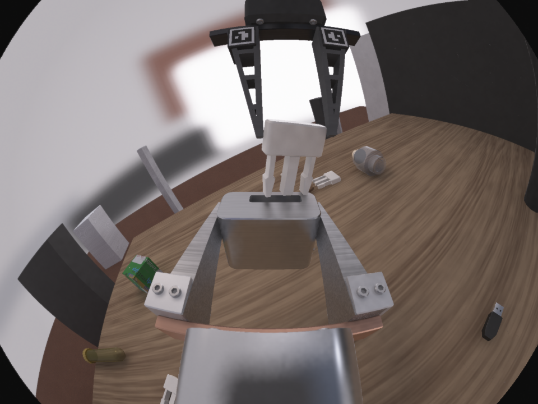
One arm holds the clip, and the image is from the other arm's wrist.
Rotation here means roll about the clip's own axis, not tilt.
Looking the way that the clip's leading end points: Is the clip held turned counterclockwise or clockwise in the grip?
counterclockwise

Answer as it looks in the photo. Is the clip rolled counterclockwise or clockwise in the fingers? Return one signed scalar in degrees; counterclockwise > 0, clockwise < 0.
17
